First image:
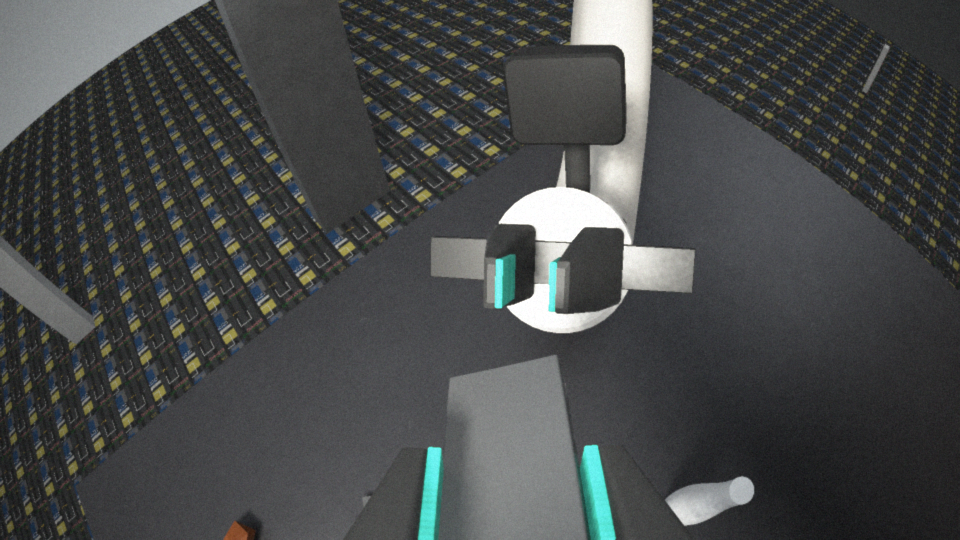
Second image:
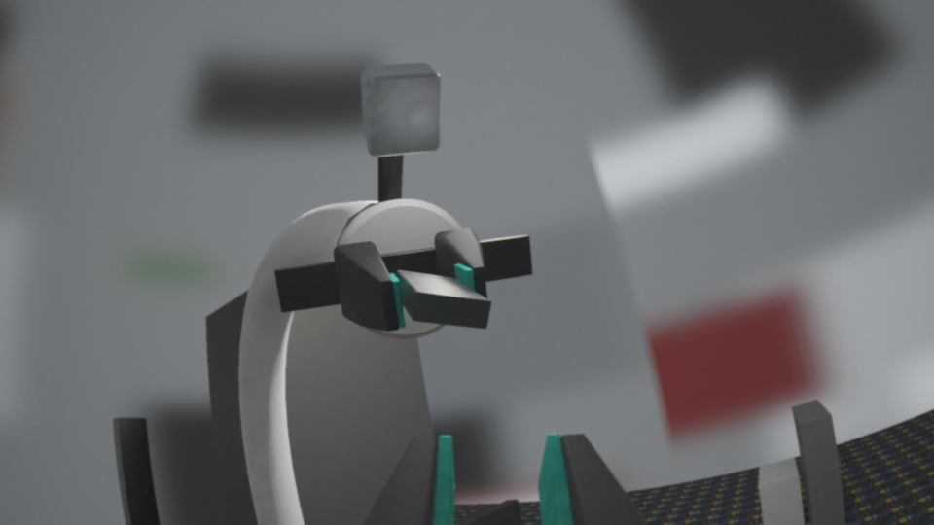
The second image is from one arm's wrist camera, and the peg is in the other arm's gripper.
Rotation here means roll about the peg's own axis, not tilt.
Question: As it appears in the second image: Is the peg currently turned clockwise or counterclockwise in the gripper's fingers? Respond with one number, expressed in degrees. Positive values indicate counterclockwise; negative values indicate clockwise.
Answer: -16
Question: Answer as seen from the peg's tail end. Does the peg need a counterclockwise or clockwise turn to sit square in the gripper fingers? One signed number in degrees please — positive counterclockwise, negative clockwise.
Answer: -16
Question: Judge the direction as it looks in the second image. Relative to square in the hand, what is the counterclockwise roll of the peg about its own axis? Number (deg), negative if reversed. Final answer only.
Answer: -16
